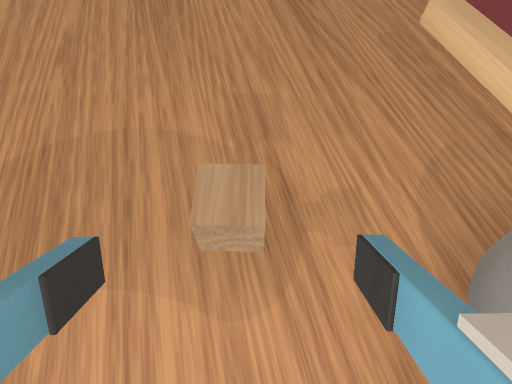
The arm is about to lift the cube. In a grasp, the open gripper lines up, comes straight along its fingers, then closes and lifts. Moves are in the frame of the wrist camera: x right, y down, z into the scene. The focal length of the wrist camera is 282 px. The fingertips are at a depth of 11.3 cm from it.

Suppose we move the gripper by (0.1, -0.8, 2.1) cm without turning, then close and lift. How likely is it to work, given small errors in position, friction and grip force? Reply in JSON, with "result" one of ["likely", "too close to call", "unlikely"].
{"result": "too close to call"}

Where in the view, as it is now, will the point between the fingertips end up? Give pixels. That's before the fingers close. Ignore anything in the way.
(236, 232)

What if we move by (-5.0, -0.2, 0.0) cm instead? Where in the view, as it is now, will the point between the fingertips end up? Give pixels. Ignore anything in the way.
(103, 253)

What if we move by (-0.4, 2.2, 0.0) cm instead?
(218, 314)

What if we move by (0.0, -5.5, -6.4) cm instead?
(194, 27)

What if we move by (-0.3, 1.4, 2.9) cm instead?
(227, 273)
